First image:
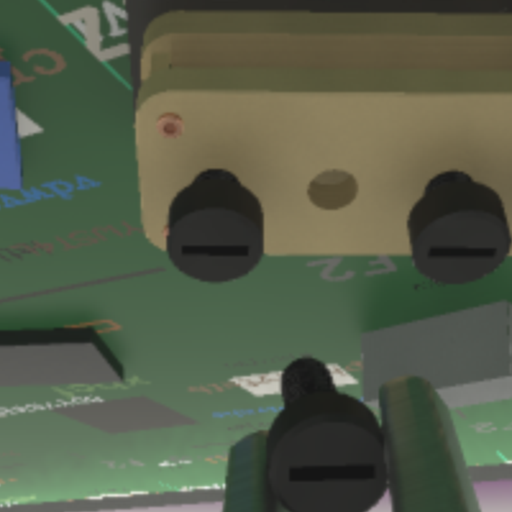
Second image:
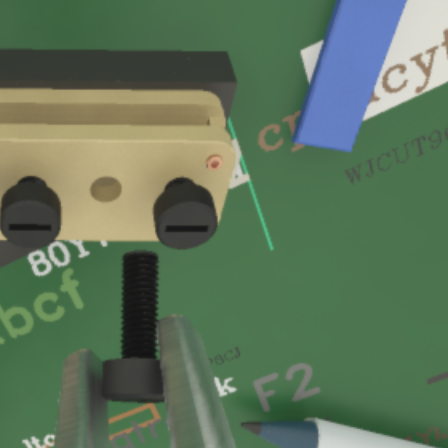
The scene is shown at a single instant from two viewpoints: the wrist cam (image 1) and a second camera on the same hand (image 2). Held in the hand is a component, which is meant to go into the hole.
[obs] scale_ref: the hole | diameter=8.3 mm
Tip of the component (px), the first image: x=305, y=380
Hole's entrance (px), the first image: x=332, y=190
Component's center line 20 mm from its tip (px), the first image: x=321, y=435
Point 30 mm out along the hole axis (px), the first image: x=346, y=323
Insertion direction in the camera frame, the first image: [0.00, -0.80, 0.60]
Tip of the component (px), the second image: x=140, y=255
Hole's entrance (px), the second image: x=105, y=189
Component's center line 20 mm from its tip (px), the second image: x=139, y=348
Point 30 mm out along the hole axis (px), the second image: x=111, y=273
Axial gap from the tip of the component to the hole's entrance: 33.5 mm
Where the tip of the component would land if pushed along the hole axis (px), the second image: x=130, y=160
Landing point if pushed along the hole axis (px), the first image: x=296, y=231
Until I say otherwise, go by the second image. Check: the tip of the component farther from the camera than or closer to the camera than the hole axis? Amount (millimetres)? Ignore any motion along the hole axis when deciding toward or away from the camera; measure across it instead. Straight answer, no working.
7.9 mm closer
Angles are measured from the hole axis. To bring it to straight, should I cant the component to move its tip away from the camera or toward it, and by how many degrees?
Tip away from the camera, 28.0°
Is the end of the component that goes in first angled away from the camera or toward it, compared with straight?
toward
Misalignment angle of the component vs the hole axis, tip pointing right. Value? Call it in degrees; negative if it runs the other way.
5.8
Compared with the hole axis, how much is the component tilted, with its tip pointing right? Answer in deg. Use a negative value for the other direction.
5.8
